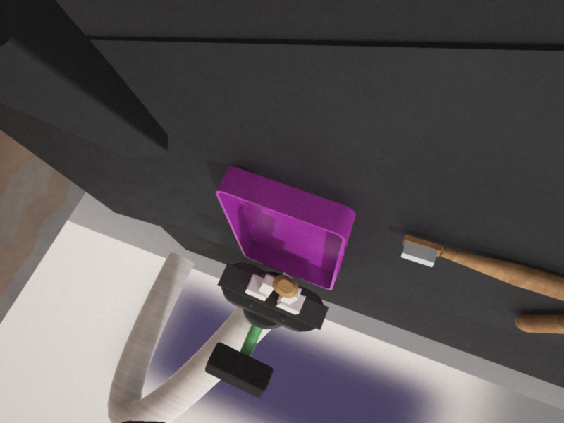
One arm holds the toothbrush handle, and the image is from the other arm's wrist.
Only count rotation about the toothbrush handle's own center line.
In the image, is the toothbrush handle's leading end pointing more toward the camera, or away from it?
Toward

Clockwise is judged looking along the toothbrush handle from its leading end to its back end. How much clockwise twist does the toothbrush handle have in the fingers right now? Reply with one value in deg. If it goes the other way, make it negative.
9
